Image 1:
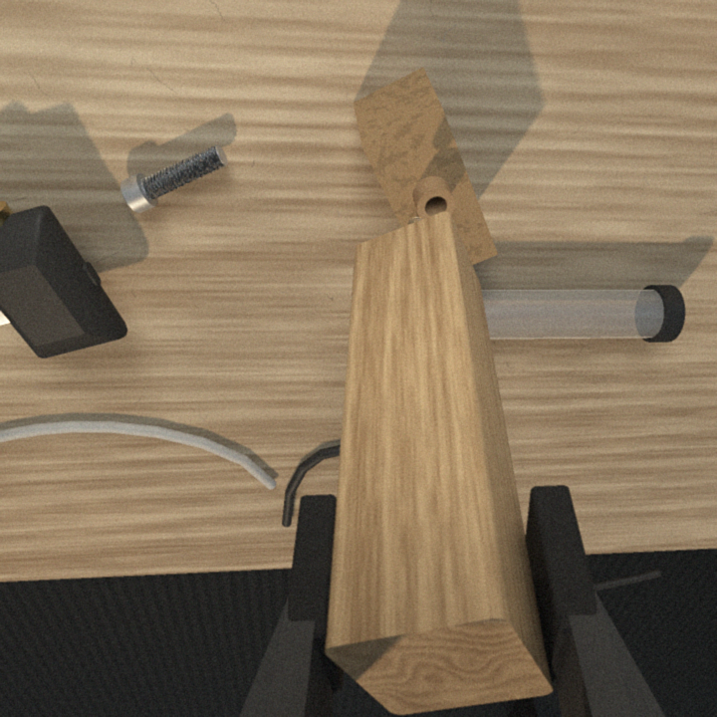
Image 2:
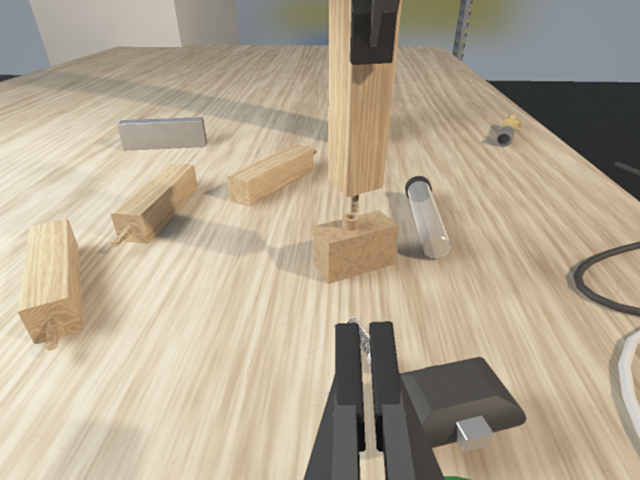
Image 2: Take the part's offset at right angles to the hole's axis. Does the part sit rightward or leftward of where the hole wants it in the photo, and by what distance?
Rightward, 1.9 mm

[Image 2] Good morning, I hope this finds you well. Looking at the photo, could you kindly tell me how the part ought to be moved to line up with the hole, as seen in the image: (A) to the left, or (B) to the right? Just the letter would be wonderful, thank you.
A

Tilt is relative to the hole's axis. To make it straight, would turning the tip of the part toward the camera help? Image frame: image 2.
Yes

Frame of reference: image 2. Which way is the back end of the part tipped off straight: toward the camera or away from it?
The back end is tipped toward the camera.

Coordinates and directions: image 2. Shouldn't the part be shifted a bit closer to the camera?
No

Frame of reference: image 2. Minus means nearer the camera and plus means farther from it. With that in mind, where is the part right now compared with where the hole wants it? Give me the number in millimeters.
-7.2 mm
